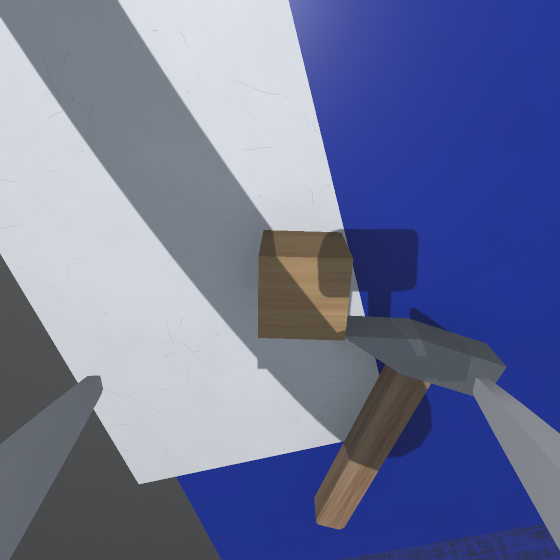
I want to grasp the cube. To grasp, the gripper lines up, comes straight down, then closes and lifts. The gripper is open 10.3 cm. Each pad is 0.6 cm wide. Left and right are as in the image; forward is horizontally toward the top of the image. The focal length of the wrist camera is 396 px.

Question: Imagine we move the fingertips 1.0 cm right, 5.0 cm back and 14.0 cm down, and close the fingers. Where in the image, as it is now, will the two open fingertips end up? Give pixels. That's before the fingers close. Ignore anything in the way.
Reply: [222, 310] and [380, 311]

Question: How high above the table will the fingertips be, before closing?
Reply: 3.2 cm

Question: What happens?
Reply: It's held firmly, and lifts cleanly.
